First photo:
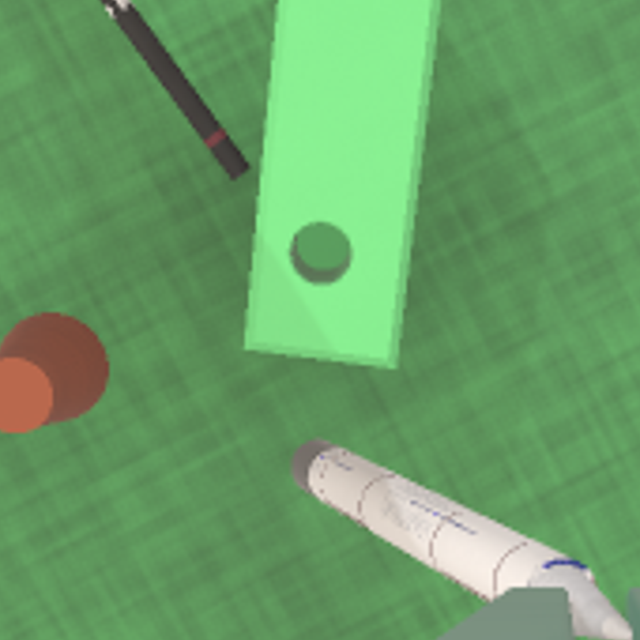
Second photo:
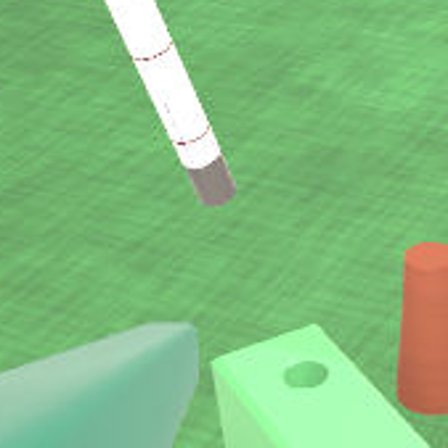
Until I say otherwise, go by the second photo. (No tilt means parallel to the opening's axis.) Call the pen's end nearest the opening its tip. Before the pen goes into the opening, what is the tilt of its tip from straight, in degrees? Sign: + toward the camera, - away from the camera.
-8°
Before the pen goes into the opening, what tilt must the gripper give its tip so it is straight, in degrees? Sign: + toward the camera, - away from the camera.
+8°
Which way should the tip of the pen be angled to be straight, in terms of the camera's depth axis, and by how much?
Toward the camera, 8°
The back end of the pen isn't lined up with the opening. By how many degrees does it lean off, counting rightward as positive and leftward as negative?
-13°
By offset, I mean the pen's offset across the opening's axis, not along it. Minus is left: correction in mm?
13.5 mm
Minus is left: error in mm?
-13.5 mm
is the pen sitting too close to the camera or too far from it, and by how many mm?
too far from the camera, 28.4 mm
